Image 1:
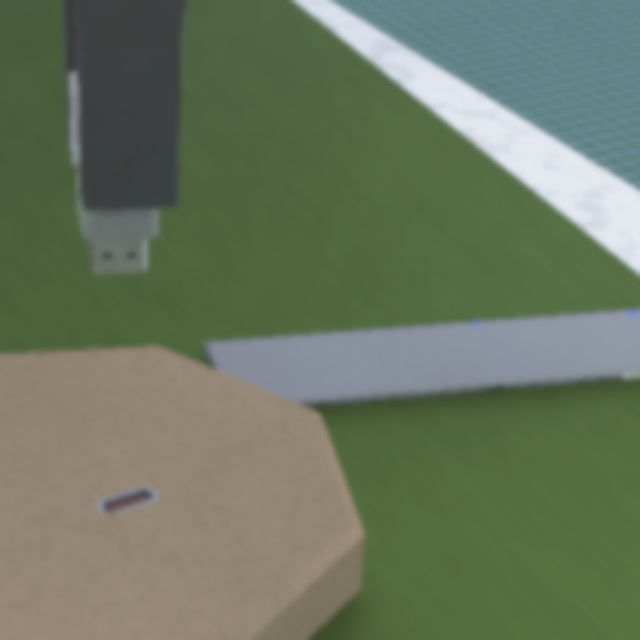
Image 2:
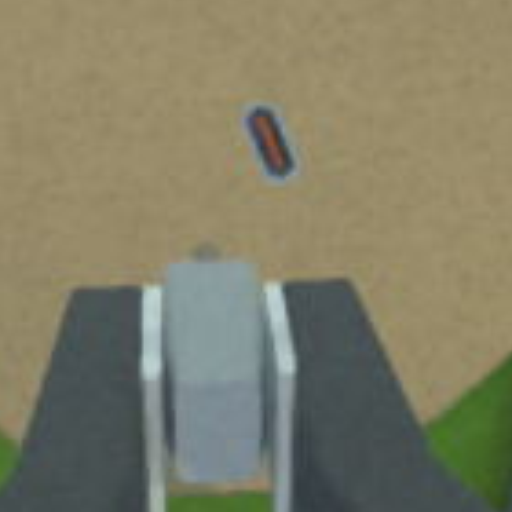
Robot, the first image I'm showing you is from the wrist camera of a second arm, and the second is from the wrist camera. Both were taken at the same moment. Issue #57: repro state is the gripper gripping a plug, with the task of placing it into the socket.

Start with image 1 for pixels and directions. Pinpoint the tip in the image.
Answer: [119, 270]
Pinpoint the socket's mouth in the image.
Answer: [127, 501]
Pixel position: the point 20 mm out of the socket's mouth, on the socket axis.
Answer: [126, 396]
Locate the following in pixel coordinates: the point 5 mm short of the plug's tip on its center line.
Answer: [118, 241]
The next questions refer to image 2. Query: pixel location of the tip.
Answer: [207, 283]
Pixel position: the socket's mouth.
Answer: [270, 143]
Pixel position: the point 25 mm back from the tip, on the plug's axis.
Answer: [217, 427]
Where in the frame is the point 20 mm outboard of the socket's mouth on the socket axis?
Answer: [285, 208]
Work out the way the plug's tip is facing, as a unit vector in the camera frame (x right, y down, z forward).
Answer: [0.04, -0.23, 0.97]
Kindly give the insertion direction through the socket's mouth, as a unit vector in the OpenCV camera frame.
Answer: [0.04, -0.23, 0.97]
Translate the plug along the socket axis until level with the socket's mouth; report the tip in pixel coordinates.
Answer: [197, 144]
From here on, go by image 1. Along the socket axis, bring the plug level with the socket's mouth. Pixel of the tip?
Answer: [121, 471]
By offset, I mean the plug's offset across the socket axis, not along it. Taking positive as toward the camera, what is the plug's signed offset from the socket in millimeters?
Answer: -8.3 mm
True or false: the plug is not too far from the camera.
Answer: False
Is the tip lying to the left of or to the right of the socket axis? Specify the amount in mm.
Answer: left, 0.9 mm
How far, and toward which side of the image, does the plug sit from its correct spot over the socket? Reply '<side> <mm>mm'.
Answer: left 0.9mm
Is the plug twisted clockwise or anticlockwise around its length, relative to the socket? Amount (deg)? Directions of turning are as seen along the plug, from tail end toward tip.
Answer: clockwise, 21°
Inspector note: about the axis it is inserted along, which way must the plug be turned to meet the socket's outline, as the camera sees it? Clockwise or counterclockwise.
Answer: counterclockwise
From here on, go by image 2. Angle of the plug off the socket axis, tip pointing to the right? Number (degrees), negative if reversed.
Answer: 0
